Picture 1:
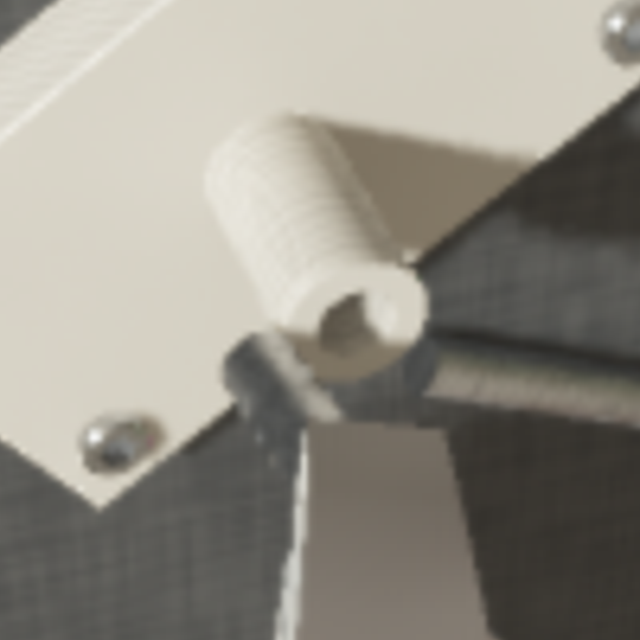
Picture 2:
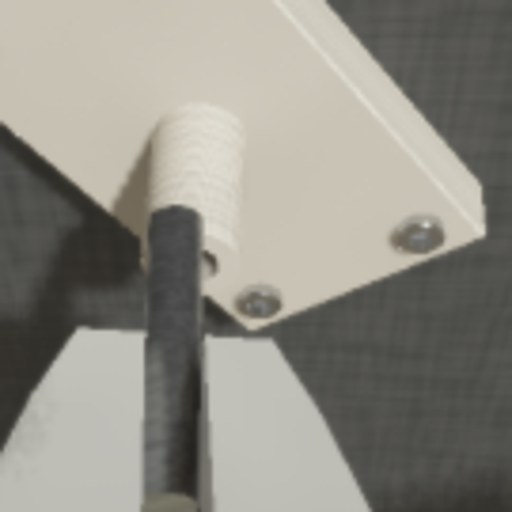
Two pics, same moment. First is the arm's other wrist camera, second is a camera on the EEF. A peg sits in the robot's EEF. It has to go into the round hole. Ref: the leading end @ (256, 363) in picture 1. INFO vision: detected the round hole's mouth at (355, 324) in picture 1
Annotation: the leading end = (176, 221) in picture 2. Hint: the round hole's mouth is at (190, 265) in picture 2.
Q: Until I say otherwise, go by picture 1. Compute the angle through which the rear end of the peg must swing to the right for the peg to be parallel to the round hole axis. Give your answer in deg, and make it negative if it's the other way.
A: -6

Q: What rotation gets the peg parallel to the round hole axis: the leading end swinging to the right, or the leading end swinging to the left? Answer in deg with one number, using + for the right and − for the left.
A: 6

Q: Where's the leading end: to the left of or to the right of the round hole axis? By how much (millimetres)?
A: left, 7.1 mm

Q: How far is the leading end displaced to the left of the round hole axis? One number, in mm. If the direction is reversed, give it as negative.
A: 7.1
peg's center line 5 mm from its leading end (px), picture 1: (287, 409)
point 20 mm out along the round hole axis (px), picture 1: (468, 529)
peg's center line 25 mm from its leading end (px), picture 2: (168, 454)
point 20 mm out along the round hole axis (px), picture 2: (179, 432)
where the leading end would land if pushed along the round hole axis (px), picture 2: (176, 218)
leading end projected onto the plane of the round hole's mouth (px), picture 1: (254, 359)
